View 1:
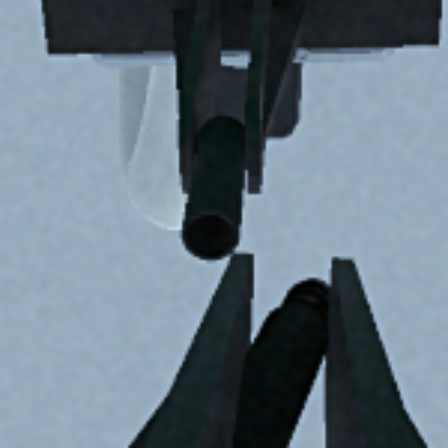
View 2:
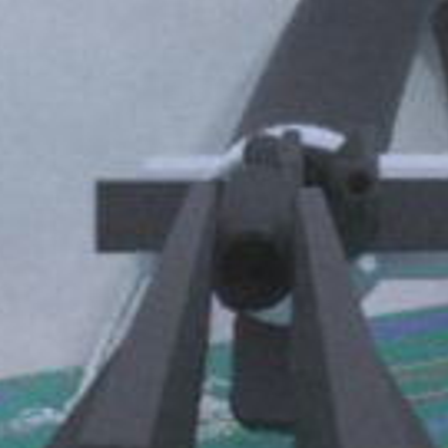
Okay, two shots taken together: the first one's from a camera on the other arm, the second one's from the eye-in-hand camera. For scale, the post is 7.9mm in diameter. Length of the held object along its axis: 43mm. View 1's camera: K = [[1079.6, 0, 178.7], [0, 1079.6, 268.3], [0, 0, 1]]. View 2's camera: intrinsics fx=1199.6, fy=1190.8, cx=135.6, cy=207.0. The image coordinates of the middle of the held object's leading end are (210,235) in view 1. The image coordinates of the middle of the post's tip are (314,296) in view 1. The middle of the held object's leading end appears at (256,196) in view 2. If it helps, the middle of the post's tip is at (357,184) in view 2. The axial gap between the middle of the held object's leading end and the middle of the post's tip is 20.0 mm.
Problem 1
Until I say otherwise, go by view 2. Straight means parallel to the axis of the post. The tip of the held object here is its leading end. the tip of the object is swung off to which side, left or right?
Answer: right
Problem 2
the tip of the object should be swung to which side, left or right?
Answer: left
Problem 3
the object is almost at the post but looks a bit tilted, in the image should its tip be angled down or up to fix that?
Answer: its tip should be angled down.
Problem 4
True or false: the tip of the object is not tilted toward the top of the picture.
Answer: False
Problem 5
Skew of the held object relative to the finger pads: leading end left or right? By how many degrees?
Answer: 0.0 degrees
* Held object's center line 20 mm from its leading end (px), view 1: (216,186)
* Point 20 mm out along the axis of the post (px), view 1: (337,248)
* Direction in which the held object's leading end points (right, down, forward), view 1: [-0.09, 0.50, -0.86]
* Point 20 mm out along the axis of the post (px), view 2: (394,195)
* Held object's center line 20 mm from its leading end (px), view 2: (254,226)
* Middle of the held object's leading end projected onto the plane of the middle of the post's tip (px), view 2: (232,184)
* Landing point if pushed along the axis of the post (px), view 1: (175,280)
